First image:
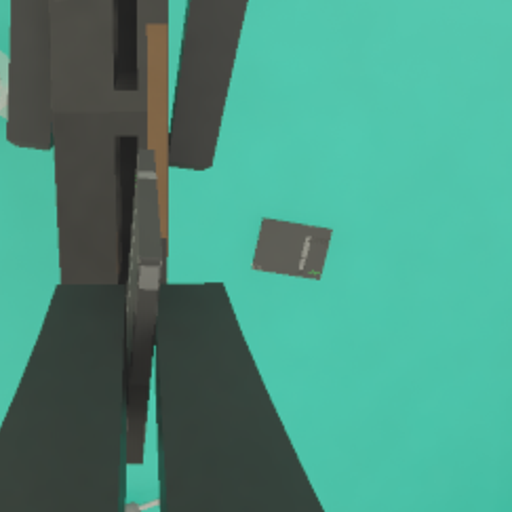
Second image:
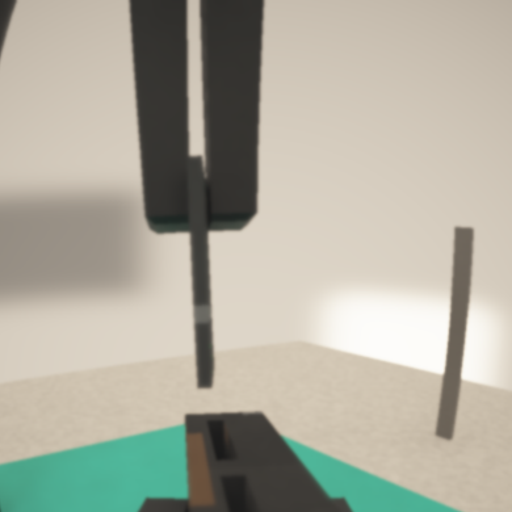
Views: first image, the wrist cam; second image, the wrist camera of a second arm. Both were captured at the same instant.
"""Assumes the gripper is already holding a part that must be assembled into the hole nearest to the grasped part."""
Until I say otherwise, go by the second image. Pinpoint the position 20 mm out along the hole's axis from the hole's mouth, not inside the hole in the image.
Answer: (218, 317)
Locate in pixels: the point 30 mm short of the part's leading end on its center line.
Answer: (198, 189)
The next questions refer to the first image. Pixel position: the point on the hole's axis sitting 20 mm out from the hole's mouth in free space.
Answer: (120, 281)
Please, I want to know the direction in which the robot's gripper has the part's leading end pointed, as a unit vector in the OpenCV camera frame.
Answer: [-0.01, -0.26, 0.96]
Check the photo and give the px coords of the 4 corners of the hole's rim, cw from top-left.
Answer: (114, 136), (138, 136), (139, 295), (117, 295)
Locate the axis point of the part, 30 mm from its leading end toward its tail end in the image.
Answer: (140, 359)
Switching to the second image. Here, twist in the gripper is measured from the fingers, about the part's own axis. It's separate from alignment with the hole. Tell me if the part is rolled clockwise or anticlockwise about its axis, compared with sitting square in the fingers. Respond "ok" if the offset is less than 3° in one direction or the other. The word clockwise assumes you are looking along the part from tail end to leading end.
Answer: Clockwise
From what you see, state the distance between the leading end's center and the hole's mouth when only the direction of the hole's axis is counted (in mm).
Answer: 10.7 mm
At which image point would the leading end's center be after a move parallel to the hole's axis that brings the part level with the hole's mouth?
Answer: (209, 440)
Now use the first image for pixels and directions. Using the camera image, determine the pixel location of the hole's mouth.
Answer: (127, 218)
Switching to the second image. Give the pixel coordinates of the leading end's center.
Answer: (207, 376)
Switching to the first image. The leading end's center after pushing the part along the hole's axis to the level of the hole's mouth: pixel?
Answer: (141, 205)
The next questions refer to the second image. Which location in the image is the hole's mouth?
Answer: (220, 437)
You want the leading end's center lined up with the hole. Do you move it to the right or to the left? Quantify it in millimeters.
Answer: Right, 1.9 mm
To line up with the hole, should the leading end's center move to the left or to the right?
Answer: Right
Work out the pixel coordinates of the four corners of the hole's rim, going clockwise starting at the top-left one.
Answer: (206, 420), (223, 419), (239, 459), (216, 460)
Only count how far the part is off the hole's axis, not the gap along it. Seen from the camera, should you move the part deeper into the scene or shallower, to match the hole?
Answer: Deeper
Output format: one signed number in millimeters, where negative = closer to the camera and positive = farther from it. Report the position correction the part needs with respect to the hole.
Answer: 2.2
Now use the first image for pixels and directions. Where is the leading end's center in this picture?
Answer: (139, 235)
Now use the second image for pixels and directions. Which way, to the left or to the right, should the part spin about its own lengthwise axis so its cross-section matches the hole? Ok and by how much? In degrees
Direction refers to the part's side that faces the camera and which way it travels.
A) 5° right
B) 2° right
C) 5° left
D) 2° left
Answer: A
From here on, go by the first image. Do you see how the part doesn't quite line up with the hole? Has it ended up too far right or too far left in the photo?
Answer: It's ended up too far right.
